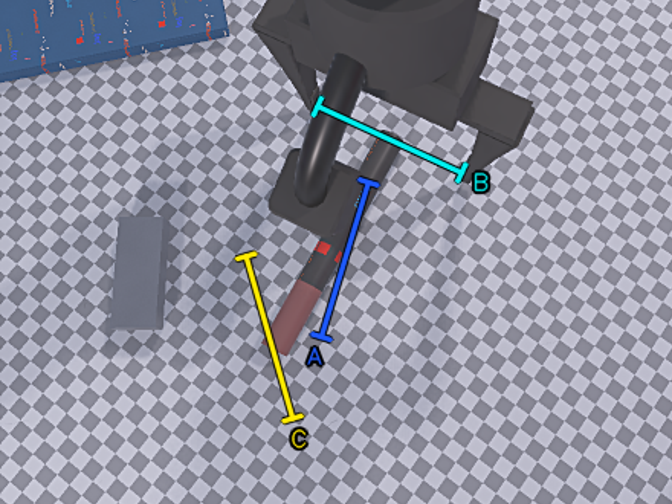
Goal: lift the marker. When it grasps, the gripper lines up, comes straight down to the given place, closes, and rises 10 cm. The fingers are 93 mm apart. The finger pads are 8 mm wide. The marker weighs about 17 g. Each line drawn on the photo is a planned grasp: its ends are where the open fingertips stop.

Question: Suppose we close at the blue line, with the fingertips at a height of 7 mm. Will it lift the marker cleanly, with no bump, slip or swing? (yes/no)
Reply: no
